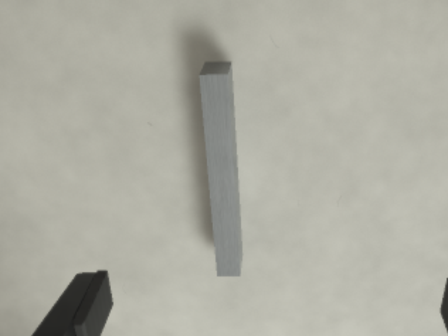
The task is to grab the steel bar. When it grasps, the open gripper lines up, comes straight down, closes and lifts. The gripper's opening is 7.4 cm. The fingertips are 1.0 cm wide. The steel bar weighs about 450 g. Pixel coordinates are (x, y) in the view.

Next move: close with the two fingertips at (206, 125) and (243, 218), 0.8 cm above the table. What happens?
A finger hits the steel bar on the way in.
